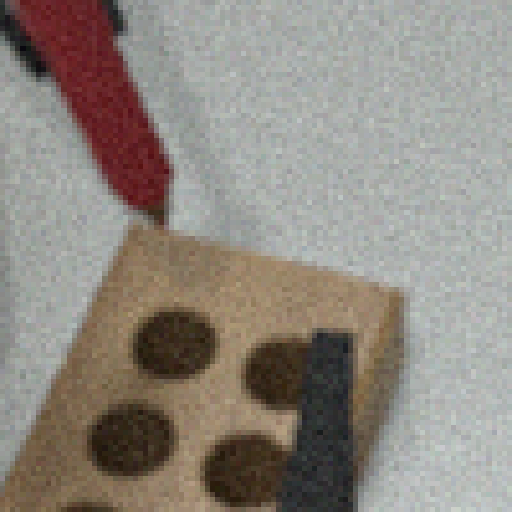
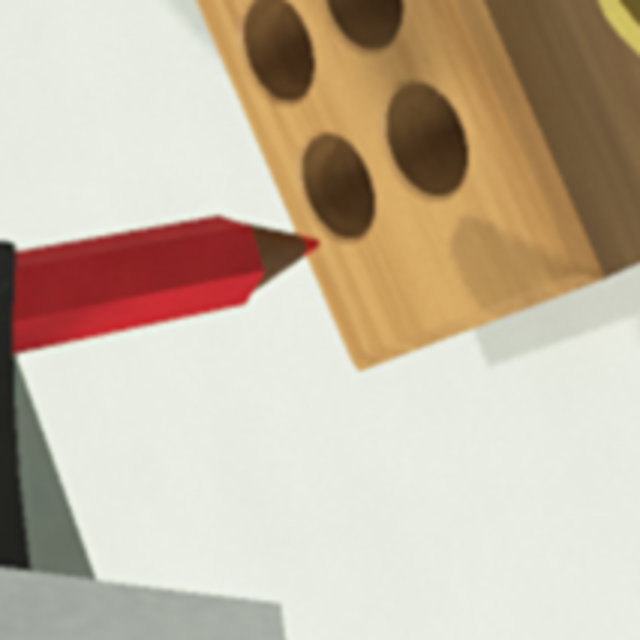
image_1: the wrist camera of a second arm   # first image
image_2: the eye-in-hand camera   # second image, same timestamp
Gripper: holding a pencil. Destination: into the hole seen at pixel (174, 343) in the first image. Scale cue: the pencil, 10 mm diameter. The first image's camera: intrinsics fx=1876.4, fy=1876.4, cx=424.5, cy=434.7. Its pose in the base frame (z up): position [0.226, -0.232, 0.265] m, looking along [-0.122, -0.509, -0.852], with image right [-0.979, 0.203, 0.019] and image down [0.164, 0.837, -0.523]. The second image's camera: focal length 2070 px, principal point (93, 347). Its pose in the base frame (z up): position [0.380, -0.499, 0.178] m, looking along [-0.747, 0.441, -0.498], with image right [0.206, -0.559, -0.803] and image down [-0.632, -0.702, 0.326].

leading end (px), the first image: (165, 228)
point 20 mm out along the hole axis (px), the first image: (161, 266)
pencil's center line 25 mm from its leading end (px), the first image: (117, 130)
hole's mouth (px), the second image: (422, 141)
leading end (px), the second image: (317, 243)
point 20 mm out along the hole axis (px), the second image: (289, 192)
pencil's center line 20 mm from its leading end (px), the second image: (175, 270)
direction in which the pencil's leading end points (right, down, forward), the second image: [0.79, -0.17, 0.59]
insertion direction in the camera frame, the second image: [0.80, -0.33, 0.50]
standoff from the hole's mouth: 20.6 mm
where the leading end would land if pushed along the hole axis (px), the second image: (454, 187)
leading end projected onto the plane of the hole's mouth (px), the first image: (178, 309)
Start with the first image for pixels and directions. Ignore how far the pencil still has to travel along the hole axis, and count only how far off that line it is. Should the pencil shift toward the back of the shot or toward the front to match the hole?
Toward the front
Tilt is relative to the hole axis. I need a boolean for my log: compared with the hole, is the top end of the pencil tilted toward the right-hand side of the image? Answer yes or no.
no
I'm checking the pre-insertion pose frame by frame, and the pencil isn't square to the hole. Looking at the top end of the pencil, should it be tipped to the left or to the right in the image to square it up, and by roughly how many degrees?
To the right, about 10°
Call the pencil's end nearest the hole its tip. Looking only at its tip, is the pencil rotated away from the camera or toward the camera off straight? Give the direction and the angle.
Away from the camera, 4°
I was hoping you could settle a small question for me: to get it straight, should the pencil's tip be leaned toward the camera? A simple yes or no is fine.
Yes
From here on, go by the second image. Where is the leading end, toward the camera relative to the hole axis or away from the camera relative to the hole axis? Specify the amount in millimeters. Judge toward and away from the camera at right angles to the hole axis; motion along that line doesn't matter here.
toward, 2.1 mm
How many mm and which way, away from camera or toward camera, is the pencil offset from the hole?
2.1 mm toward the camera.
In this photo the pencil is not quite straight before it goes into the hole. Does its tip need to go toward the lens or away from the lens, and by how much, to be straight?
Toward the lens, 7°
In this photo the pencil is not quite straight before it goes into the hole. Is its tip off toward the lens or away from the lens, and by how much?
Away from the lens, 7°
